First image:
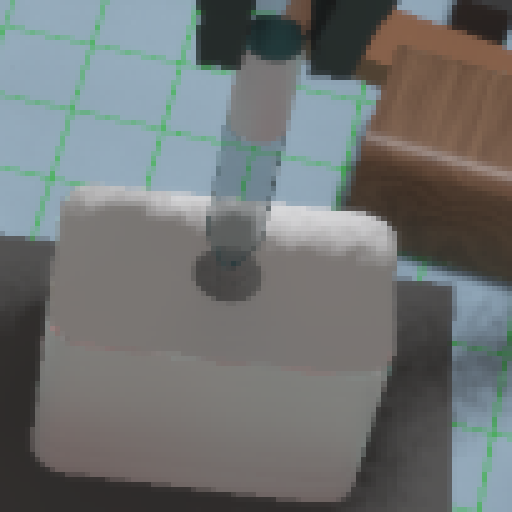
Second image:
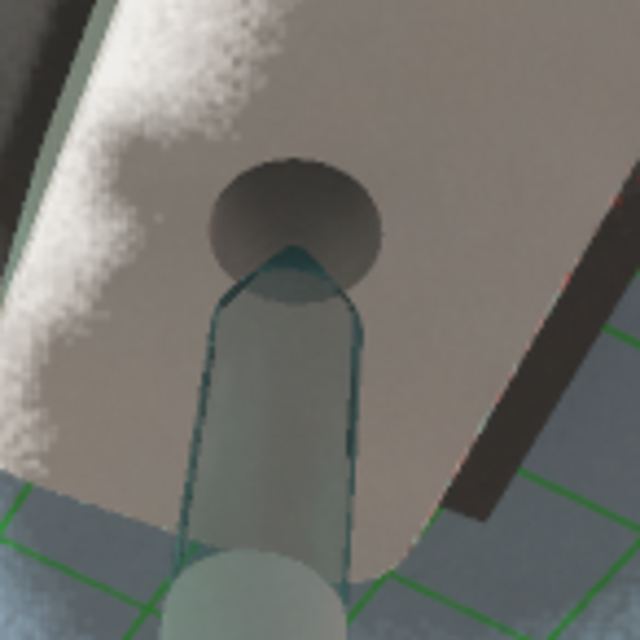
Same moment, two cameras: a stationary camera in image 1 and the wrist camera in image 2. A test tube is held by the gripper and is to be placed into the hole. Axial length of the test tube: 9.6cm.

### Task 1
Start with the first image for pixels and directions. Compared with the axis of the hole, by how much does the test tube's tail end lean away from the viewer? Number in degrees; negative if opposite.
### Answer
0
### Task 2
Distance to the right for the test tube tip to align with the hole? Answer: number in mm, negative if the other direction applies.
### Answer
0.4
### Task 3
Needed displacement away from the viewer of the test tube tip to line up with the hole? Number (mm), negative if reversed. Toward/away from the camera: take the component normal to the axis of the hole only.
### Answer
0.4
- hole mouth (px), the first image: (227, 274)
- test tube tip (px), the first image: (227, 264)
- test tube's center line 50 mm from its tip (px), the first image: (259, 111)
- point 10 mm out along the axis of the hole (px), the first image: (233, 246)
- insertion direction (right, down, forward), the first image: [0.01, 0.57, 0.82]
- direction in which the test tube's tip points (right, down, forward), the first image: [0.00, 0.58, 0.82]
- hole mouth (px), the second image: (294, 232)
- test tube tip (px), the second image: (294, 260)
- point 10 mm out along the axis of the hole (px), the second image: (288, 294)
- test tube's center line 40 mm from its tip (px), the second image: (262, 550)
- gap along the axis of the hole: 3.8 mm
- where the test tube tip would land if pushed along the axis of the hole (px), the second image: (296, 238)
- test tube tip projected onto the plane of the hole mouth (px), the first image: (225, 275)
